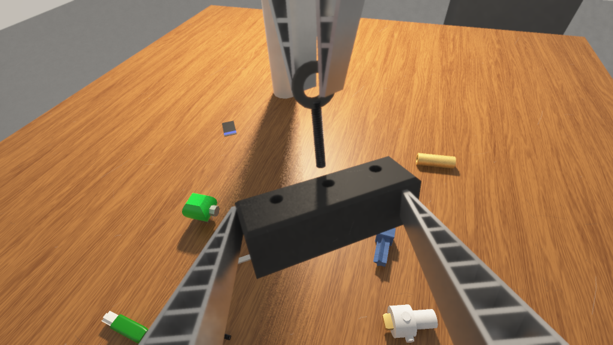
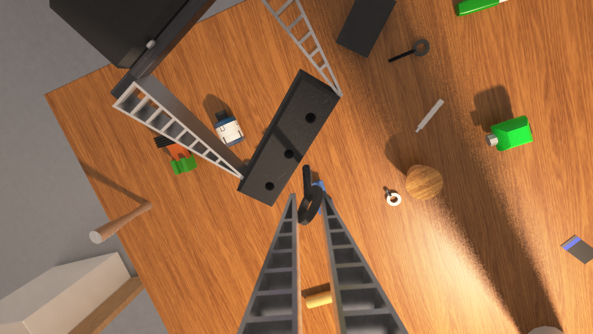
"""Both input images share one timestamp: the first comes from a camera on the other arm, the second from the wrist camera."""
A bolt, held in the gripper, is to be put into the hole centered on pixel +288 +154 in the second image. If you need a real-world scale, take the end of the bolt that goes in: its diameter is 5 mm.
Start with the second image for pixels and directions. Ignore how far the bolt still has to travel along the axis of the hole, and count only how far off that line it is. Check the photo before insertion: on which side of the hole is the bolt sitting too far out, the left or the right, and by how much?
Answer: The right, 10.2 mm
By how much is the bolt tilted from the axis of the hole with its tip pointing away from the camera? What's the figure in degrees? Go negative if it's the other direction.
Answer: 0
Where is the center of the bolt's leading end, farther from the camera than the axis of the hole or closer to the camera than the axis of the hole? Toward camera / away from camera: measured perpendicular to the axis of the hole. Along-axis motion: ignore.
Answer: farther
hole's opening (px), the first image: (328, 183)
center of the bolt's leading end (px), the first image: (321, 166)
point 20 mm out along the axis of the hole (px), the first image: (325, 145)
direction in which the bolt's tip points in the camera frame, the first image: [0.10, 0.83, 0.55]
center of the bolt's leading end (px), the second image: (306, 167)
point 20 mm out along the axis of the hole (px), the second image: (288, 168)
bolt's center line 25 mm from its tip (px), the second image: (308, 188)
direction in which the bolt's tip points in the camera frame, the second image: [-0.01, -0.43, 0.90]
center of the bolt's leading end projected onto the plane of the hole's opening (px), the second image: (306, 166)
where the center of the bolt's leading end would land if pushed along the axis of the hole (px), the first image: (321, 168)
